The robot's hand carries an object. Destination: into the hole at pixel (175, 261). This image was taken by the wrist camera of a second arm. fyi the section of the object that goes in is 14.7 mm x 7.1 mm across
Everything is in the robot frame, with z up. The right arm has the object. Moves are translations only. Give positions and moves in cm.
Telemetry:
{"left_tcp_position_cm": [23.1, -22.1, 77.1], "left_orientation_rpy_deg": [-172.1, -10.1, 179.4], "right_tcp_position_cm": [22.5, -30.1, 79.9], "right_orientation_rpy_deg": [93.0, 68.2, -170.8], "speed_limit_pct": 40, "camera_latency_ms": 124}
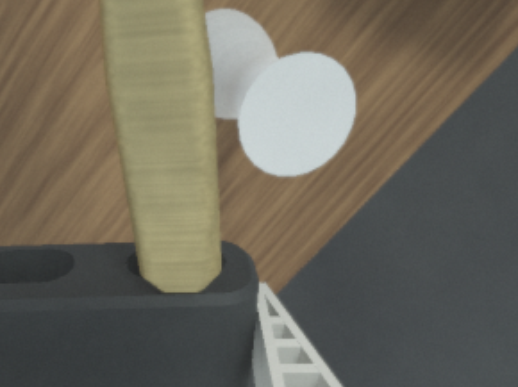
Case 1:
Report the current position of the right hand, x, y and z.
[22.5, -30.1, 79.9]
